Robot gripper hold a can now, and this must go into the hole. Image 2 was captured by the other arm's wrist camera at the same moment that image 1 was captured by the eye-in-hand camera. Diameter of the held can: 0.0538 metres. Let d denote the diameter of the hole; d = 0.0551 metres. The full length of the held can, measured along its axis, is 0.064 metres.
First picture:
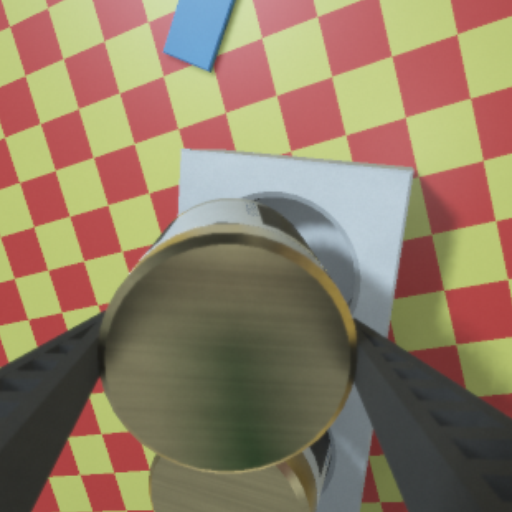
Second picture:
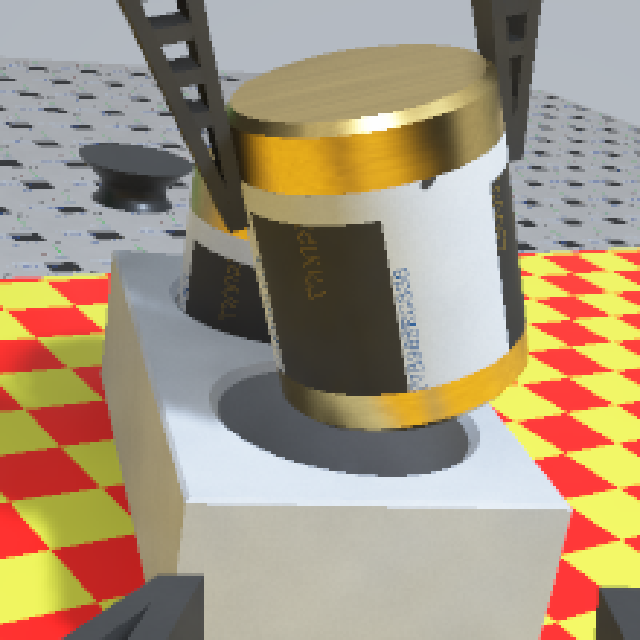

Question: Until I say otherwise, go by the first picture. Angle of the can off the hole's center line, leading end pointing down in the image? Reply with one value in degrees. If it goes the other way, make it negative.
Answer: -1
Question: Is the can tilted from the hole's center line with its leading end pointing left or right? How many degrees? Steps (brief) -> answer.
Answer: Leading end at (231, 278)
50 mm back along its center line: (229, 337)
If it were straight, that would be at (159, 330)
The difference has a component of 65.7 px right
At about 3.97 px/mm, that's 65.7 / 3.97 = 16.5 mm
Its back end leans asin(16.5 / 50) = 19° that way, so its leading end points left
Final answer: 19° left
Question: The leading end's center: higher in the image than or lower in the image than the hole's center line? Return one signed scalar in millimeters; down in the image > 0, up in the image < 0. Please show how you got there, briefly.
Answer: Leading end at (231, 278), hole at (273, 277)
Gap along the axis ≈ 10.5 mm
Pushed straight in, it lands at (241, 271)
Its miss has a component of 4.1 px up in the image
Scale that way ≈ 2.79 px/mm
Offset = 4.1 / 2.79 = 1.5 mm
Final answer: -1.5
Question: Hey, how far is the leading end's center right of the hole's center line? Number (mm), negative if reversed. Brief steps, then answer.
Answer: Leading end at (231, 278), hole at (273, 277)
Gap along the axis ≈ 10.5 mm
Pushed straight in, it lands at (241, 271)
Its miss has a component of 31.6 px left
Scale that way ≈ 2.76 px/mm
Offset = 31.6 / 2.76 = 11.4 mm
Final answer: -11.4
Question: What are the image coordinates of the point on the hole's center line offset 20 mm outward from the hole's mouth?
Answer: (256, 293)
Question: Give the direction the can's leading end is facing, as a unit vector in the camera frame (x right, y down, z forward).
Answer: [-0.03, -0.23, 0.97]
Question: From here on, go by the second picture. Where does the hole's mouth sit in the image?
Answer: (346, 413)
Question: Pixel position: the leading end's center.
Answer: (406, 372)
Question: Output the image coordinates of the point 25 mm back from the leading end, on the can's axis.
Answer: (388, 266)
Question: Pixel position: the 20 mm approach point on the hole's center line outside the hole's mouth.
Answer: (361, 327)
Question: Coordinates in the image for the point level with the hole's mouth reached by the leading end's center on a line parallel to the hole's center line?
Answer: (397, 416)
